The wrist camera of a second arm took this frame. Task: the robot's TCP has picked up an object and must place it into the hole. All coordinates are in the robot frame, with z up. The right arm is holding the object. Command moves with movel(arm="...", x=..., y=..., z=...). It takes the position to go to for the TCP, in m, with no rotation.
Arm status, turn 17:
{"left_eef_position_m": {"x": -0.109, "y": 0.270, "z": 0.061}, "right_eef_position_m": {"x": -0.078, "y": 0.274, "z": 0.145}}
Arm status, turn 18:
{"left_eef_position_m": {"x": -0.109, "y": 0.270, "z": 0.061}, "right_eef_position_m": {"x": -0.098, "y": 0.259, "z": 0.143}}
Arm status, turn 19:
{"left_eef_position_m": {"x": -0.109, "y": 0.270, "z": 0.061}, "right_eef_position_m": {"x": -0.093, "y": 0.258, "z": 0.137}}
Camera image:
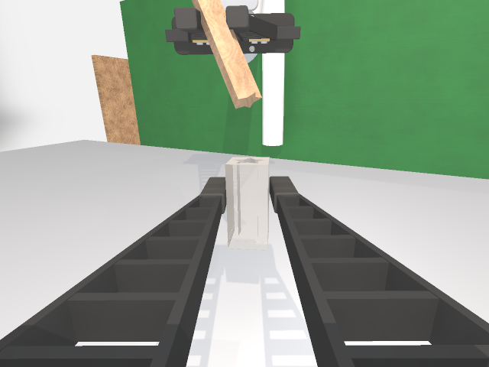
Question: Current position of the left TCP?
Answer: {"x": -0.109, "y": 0.270, "z": 0.061}
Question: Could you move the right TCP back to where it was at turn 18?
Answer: movel(arm="right", x=-0.098, y=0.259, z=0.143)
